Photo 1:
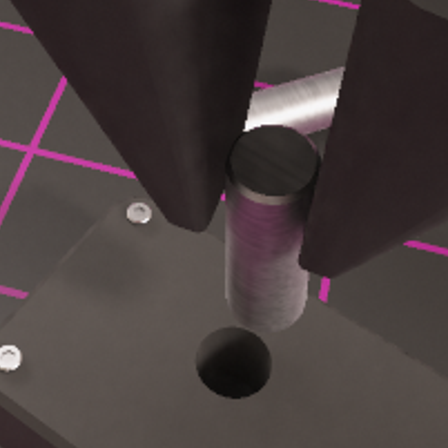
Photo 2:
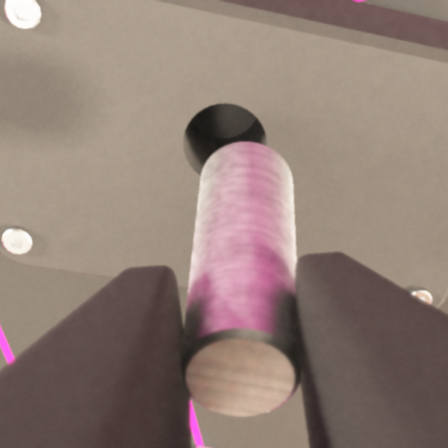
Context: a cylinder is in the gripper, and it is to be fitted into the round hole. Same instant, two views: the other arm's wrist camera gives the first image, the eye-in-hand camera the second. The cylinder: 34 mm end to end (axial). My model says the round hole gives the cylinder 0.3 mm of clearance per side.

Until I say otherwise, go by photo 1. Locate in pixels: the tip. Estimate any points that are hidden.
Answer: (266, 297)
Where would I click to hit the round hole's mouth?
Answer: (233, 361)
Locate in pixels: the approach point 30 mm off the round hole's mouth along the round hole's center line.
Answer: (255, 254)
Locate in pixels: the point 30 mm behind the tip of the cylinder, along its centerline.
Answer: (272, 180)
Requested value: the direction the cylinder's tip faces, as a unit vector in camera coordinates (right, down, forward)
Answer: [0.01, 0.63, 0.78]
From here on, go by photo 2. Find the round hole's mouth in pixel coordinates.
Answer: (225, 144)
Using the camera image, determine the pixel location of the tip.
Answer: (246, 181)
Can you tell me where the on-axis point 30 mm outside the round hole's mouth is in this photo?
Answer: (232, 254)
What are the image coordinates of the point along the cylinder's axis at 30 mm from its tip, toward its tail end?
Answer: (241, 347)
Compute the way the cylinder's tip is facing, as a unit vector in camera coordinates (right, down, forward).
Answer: [-0.02, -0.69, 0.72]
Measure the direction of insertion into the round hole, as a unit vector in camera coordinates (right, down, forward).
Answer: [-0.09, -0.62, 0.78]
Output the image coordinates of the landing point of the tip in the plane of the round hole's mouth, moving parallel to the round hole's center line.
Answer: (241, 127)
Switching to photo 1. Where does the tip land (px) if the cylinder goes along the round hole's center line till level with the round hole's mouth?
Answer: (253, 354)
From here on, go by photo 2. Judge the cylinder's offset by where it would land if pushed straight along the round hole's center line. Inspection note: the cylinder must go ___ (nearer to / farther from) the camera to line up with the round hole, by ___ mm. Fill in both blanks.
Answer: Farther from, 2 mm
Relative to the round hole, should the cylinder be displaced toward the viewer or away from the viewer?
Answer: Away from the viewer
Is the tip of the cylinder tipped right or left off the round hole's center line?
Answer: right
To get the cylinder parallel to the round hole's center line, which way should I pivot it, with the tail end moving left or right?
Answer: right
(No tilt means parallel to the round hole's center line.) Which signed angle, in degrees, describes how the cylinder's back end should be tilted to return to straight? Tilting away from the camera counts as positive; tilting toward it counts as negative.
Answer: -5°
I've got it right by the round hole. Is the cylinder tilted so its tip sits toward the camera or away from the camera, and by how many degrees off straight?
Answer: Tip toward the camera, 5°
